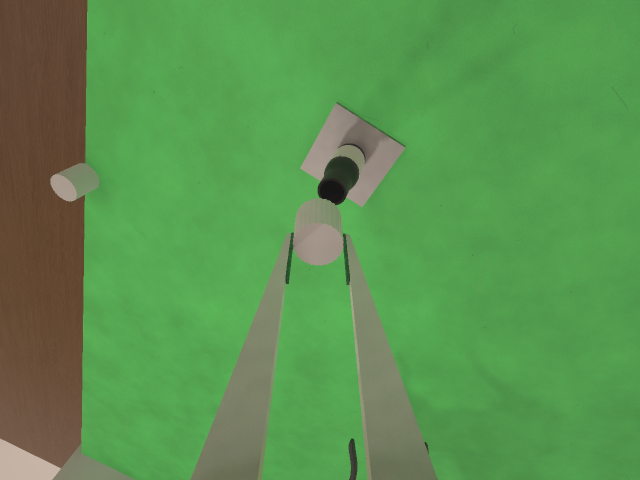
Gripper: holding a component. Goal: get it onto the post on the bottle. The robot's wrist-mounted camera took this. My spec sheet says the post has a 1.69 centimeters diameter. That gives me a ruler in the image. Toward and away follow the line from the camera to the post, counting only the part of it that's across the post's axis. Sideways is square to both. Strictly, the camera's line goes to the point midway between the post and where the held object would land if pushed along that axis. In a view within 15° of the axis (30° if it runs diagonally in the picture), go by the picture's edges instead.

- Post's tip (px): (331, 192)
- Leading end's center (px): (318, 218)
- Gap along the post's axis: 18.6 mm
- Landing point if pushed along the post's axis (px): (326, 203)

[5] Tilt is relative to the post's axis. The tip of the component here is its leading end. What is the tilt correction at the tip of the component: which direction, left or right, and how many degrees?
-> Right, 13°

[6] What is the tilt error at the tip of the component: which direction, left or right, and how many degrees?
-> Left, 13°

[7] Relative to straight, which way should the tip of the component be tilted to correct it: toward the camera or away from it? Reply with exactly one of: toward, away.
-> toward

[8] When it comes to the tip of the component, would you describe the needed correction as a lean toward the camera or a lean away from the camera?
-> Toward

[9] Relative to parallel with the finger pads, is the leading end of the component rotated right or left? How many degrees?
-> 0 degrees

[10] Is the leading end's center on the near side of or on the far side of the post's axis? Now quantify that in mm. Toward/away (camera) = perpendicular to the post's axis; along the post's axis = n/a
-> 7.6 mm to the far side

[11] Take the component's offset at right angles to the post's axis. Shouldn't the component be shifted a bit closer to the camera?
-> Yes
